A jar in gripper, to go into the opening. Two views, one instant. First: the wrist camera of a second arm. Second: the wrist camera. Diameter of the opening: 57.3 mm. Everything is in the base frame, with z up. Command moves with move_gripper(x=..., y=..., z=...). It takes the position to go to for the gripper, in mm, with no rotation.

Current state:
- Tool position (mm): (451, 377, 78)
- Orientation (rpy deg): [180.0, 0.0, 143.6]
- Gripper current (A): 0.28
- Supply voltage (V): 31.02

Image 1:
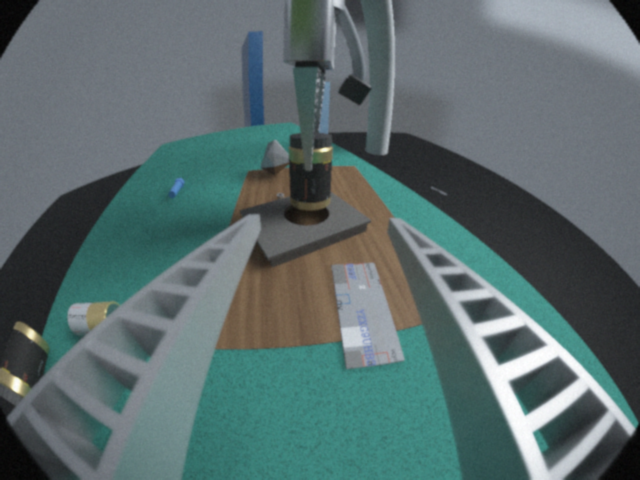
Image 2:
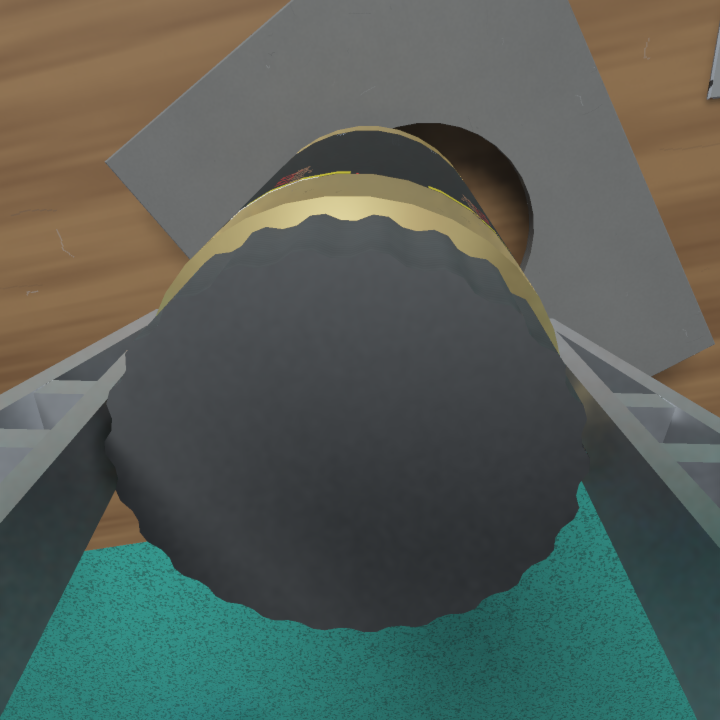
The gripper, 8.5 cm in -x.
move_gripper(x=366, y=377, z=78)
